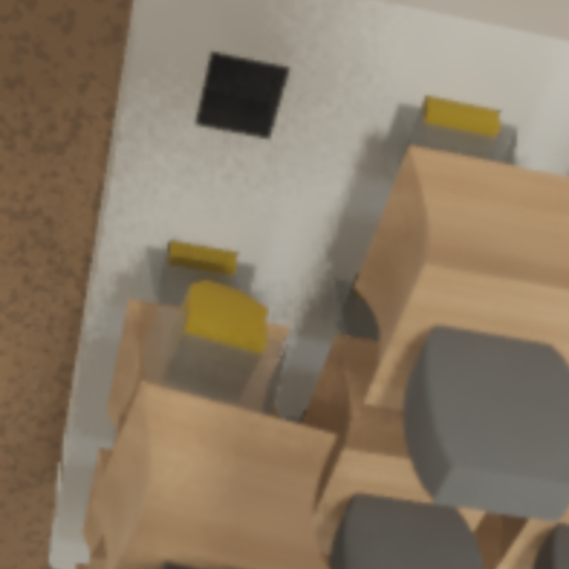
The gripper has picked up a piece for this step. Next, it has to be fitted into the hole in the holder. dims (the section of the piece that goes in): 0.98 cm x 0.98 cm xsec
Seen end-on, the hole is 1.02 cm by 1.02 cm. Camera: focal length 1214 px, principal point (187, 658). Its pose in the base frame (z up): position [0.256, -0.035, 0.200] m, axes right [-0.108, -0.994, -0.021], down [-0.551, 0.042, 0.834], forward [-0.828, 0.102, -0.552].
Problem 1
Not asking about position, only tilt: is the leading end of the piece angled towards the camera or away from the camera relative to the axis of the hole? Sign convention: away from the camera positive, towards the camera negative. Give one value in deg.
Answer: -1

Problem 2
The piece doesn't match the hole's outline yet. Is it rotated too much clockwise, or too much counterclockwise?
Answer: It's rotated too much clockwise.

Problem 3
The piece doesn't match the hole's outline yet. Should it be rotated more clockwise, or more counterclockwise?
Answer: It should be rotated more counterclockwise.

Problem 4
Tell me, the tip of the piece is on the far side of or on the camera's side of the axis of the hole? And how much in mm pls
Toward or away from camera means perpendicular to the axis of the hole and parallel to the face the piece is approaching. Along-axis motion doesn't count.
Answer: Far side, 10.8 mm

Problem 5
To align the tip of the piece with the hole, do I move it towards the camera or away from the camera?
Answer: Towards

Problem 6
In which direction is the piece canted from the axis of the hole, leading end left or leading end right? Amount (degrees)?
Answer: Right, 1°

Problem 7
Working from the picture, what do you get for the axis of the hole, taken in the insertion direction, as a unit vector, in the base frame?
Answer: [0.00, 0.00, -1.00]

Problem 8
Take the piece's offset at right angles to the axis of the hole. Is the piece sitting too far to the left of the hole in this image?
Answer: Yes

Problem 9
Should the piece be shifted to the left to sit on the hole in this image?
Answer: No

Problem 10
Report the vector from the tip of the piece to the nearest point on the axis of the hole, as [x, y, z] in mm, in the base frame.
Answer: [10.5, -3.8, 0.0]

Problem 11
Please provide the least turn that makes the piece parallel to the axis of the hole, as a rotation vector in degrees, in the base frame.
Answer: [1, 0, 0]

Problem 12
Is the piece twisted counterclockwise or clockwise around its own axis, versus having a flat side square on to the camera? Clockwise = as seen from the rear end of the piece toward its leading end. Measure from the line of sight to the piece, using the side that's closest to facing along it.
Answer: Clockwise

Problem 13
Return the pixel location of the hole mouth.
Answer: (241, 96)

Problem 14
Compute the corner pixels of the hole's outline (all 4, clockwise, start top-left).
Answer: (210, 51), (290, 67), (270, 139), (194, 125)

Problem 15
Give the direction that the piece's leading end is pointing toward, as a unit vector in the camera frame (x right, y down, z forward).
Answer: [0.04, -0.84, 0.54]

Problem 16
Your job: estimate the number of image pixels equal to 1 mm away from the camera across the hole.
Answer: 7.3

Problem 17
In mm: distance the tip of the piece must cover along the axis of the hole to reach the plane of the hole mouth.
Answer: 25.6 mm

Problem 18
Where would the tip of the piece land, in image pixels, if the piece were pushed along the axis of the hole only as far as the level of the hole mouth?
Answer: (218, 171)

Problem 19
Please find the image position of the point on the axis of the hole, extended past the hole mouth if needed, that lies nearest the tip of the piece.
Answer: (242, 223)
